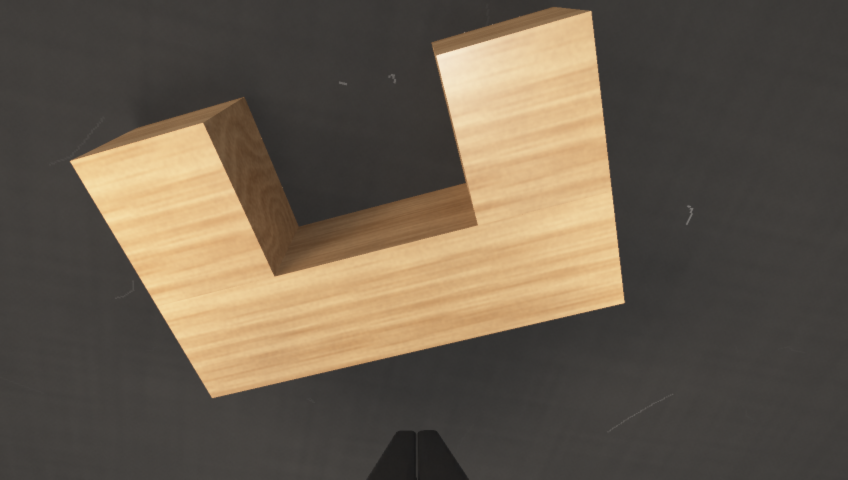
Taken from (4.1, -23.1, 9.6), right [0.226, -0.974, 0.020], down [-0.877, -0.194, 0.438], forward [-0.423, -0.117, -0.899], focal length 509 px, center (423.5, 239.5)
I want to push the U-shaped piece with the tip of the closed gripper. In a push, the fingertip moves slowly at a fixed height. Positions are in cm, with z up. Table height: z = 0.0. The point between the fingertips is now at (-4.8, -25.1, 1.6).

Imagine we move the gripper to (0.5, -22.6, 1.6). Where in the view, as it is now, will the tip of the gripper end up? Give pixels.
(341, 214)

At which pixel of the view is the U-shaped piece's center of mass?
(379, 230)

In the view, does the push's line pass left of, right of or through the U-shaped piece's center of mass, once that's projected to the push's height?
Left of it

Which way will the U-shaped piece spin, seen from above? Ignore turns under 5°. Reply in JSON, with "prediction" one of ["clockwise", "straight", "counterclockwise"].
{"prediction": "clockwise"}
